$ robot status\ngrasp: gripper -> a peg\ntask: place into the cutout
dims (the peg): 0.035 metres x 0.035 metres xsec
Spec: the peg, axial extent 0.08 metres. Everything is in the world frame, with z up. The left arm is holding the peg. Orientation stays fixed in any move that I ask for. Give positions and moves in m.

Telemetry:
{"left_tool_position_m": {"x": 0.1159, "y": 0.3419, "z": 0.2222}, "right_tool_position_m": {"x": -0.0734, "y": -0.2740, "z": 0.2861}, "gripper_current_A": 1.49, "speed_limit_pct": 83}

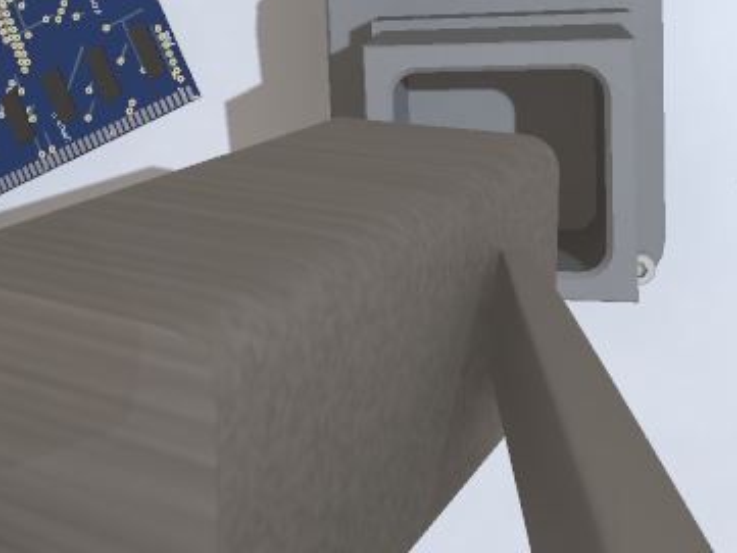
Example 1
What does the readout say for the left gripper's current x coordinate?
0.1159 m
